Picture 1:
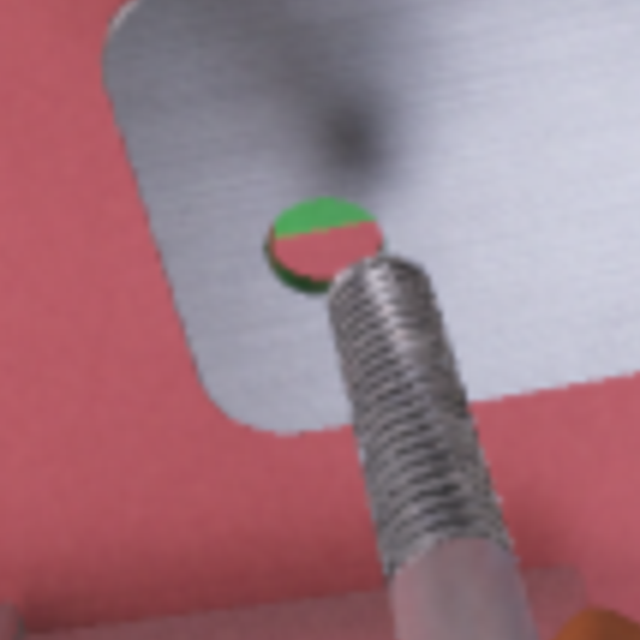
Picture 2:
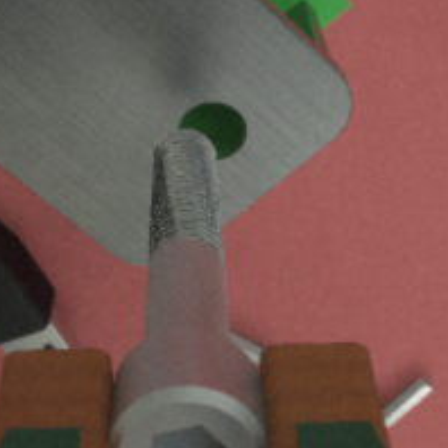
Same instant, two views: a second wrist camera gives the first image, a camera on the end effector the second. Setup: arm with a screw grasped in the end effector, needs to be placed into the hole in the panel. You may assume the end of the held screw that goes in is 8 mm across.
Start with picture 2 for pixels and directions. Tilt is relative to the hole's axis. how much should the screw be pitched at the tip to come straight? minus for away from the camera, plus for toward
+9°
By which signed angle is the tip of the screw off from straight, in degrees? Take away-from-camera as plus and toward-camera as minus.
+9°
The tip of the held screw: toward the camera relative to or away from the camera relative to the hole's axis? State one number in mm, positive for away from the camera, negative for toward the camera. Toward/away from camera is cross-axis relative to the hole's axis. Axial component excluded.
-2.3
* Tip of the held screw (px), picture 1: (378, 293)
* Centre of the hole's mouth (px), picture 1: (324, 248)
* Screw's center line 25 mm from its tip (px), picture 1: (450, 570)
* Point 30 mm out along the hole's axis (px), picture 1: (328, 537)
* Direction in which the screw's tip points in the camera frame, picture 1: [-0.20, -0.54, 0.82]
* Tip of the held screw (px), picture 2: (184, 156)
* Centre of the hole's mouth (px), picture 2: (212, 131)
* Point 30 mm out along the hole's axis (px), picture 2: (224, 290)
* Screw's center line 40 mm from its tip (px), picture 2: (187, 363)
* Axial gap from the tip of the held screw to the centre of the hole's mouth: 8.6 mm
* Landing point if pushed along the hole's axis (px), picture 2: (183, 118)
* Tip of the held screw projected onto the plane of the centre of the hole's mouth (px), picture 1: (375, 224)
